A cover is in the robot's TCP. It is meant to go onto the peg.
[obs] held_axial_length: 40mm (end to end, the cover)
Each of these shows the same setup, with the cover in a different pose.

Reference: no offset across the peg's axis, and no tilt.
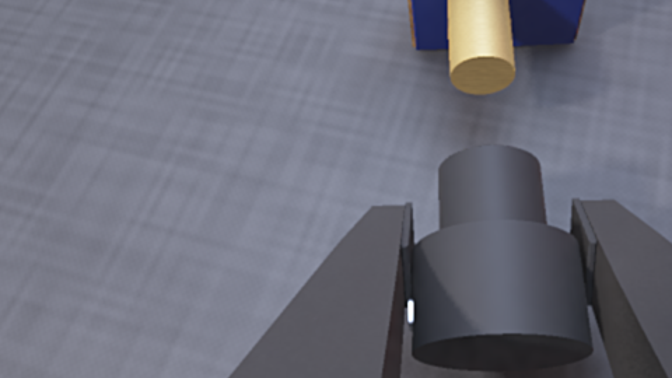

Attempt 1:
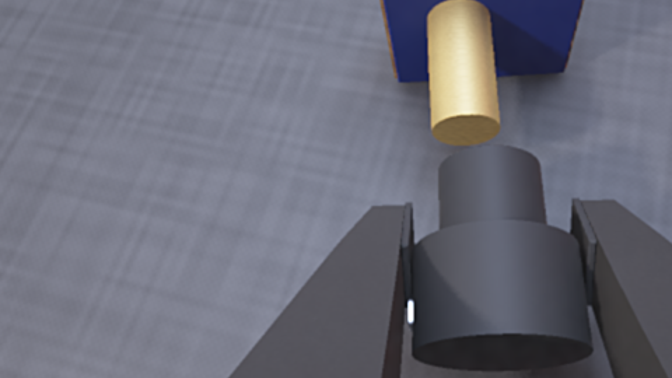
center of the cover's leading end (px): (488, 169)

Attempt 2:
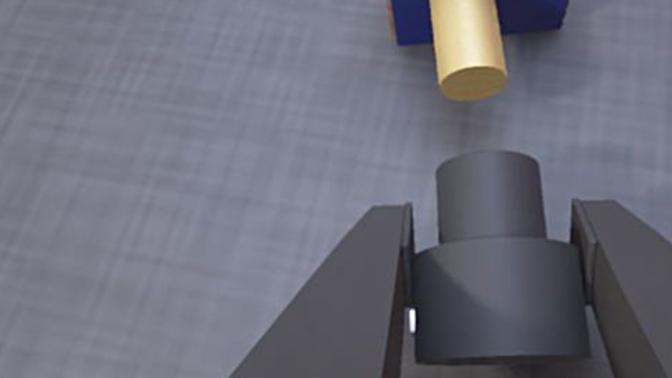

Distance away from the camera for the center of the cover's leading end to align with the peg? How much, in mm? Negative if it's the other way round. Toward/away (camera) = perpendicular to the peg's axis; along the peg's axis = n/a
-1.7
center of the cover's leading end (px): (486, 169)

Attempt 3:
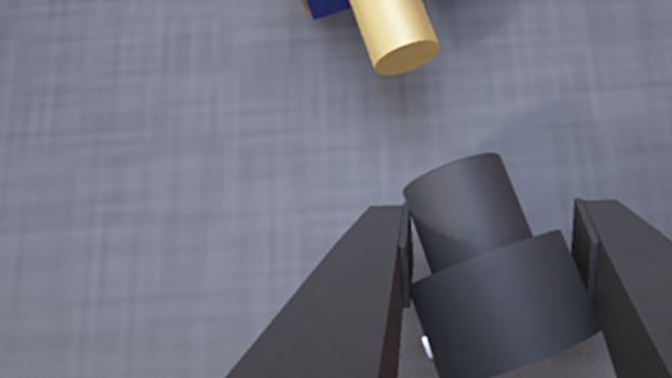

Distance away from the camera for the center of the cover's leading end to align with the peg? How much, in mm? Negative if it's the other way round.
0.0
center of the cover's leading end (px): (450, 173)

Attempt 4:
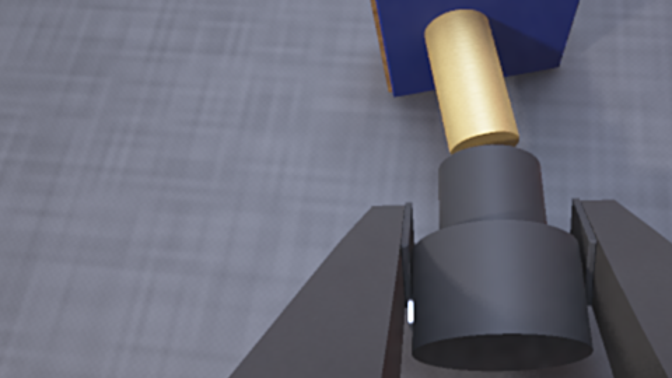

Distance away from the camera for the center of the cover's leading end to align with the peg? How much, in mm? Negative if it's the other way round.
-1.8
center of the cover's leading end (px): (488, 169)
